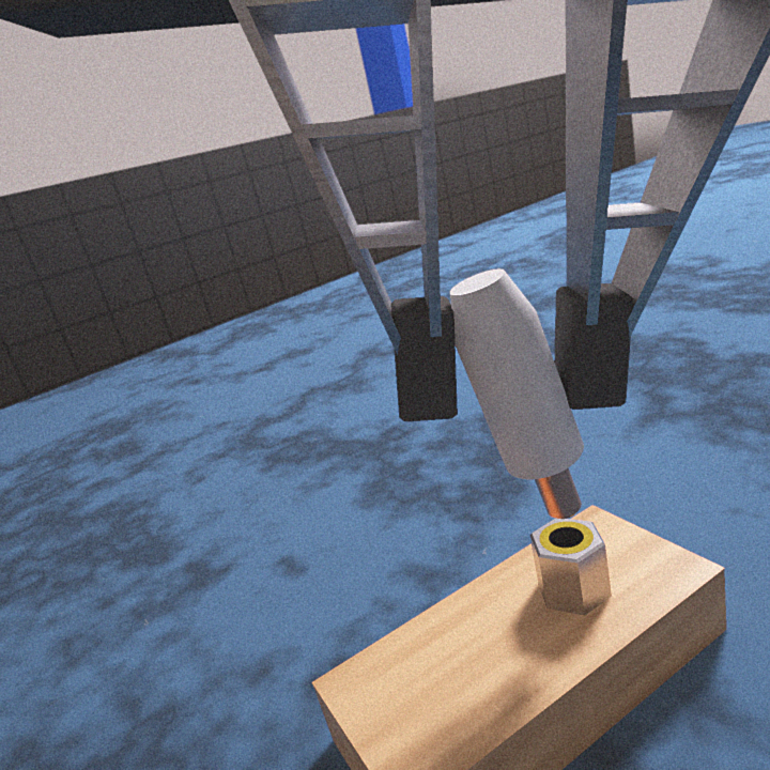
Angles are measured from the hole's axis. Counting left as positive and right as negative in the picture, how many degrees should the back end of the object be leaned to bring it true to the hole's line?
-10°
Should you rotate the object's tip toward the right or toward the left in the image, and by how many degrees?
Toward the left, 10°
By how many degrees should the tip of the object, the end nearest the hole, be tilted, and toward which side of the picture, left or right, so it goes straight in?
10° to the left
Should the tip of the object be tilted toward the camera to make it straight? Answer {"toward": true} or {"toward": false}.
{"toward": true}
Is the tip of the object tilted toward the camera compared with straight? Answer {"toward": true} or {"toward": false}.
{"toward": false}
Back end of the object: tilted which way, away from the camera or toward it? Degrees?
Toward the camera, 2°
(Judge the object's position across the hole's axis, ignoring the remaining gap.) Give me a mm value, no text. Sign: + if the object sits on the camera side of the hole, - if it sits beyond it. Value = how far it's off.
2
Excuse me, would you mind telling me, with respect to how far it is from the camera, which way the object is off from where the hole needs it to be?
Too near the camera
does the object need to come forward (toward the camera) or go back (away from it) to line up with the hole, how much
back, 2 mm
